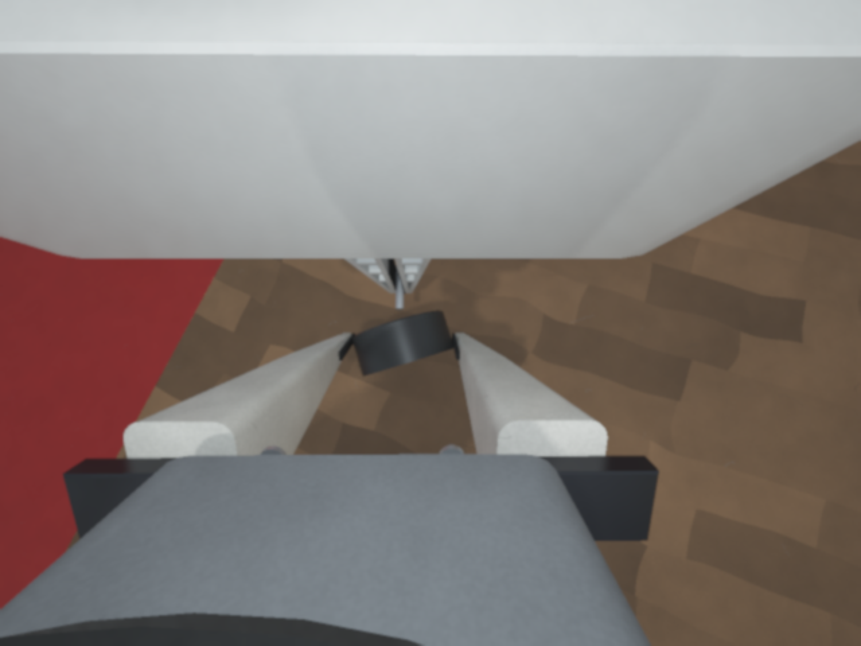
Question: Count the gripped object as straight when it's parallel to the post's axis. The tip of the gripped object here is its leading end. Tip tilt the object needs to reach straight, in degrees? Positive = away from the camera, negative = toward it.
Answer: +6°
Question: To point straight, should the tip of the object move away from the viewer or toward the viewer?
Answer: away
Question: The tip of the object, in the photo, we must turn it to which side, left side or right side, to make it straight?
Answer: right
